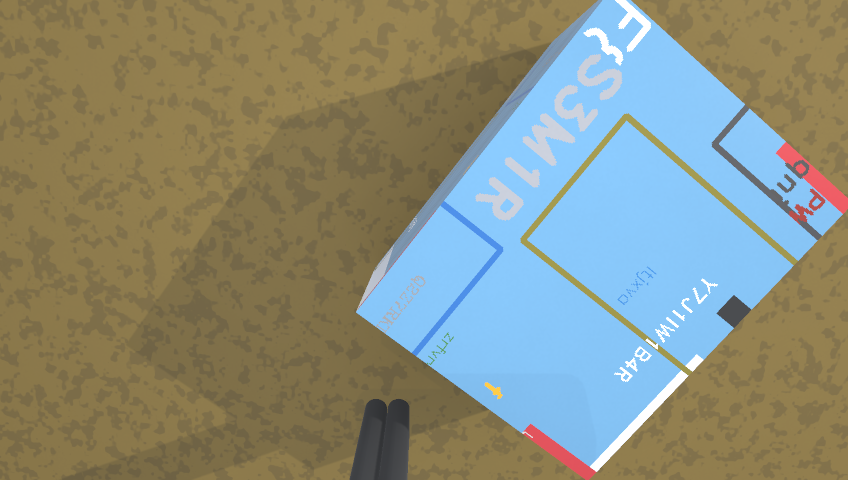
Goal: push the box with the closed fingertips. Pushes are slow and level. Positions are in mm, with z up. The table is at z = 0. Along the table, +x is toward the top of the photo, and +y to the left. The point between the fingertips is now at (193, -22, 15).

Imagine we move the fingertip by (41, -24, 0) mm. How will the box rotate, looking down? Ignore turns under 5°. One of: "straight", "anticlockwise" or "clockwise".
clockwise

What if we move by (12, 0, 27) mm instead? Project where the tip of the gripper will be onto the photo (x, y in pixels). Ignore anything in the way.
(378, 435)
